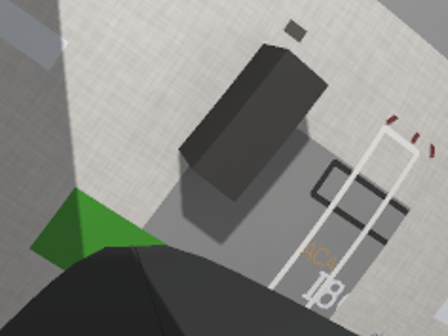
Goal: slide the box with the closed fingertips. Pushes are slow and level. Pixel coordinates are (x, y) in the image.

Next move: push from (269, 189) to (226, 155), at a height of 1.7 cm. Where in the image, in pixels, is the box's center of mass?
(250, 119)

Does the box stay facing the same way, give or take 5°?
No.
